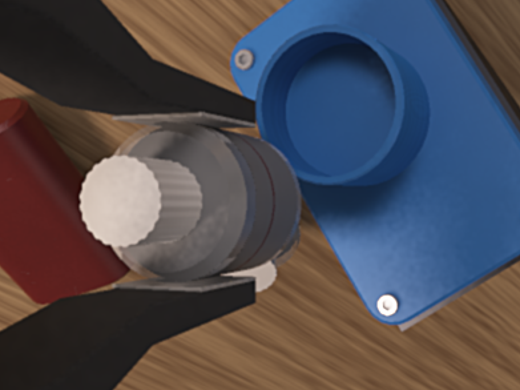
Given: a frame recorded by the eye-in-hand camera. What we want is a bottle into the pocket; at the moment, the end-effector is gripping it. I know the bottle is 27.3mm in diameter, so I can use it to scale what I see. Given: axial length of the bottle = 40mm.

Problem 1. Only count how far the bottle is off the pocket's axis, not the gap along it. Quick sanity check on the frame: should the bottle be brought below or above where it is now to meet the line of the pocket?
Above
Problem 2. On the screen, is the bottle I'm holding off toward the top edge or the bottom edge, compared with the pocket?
bottom
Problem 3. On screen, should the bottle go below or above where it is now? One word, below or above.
above
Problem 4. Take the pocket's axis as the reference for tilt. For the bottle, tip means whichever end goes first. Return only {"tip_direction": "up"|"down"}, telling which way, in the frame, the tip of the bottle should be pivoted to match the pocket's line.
{"tip_direction": "up"}
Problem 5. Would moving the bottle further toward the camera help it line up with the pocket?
Yes
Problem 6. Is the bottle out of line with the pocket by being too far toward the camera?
No
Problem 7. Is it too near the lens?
No
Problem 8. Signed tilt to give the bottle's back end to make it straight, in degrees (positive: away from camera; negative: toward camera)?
+3°
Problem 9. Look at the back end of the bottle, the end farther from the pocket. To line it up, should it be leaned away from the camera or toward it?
Away
